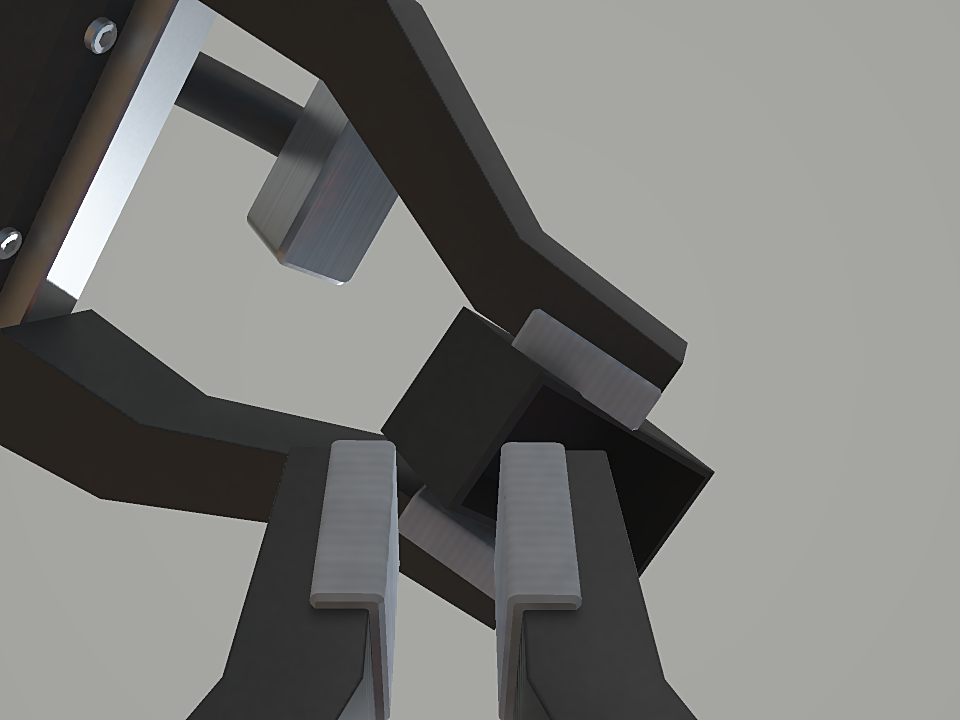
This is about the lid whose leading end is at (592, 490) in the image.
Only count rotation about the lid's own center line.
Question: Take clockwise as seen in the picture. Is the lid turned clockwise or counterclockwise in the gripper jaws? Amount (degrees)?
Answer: 7 degrees clockwise
